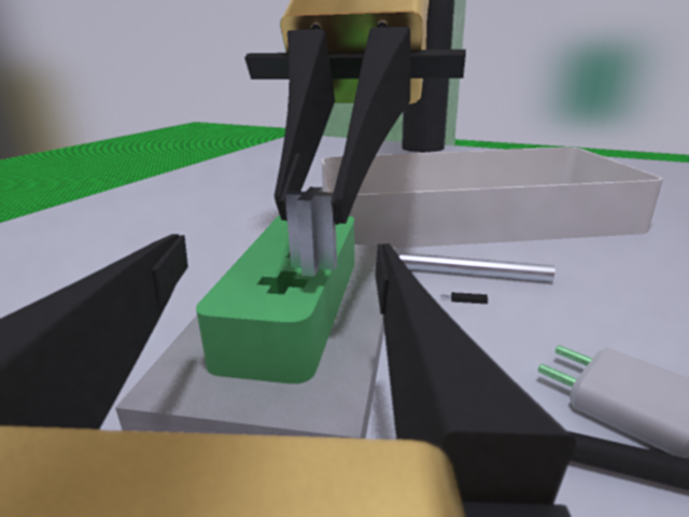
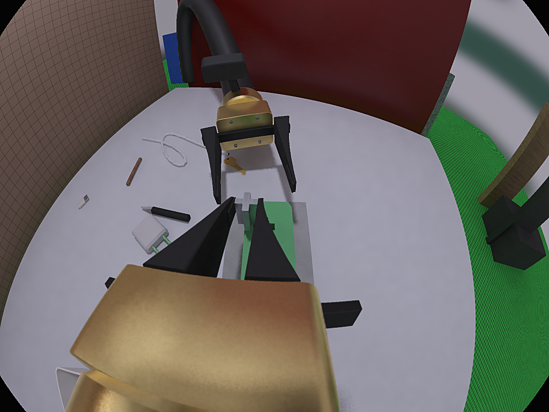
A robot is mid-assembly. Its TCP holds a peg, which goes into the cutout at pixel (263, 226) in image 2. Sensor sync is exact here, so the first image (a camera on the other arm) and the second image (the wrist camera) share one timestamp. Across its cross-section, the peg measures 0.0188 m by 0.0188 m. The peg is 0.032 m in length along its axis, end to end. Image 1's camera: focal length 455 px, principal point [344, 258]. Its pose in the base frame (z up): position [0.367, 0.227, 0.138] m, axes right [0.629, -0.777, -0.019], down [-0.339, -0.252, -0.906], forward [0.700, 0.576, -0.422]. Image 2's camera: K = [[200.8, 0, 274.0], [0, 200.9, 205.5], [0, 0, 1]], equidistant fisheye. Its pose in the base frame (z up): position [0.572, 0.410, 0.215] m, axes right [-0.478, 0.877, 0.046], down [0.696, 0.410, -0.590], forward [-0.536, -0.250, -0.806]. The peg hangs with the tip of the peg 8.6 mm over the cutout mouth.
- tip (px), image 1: [314, 266]
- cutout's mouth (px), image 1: [282, 282]
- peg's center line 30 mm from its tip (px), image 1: [310, 198]
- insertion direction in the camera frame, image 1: [0.02, 0.91, 0.42]
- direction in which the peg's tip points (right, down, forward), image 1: [0.02, 0.91, 0.42]
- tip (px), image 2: [248, 221]
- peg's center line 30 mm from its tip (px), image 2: [246, 202]
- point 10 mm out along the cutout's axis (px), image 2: [263, 221]
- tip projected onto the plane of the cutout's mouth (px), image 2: [249, 226]
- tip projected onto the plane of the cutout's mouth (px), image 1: [315, 283]
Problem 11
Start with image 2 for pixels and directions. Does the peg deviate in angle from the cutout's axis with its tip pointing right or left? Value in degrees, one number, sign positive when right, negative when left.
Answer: -0.1
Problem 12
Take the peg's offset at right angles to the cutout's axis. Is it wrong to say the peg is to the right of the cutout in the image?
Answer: Yes
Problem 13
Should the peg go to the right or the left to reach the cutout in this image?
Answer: The right
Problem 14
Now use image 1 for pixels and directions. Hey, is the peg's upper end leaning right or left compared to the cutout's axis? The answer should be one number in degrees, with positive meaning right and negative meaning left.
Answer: -0.1
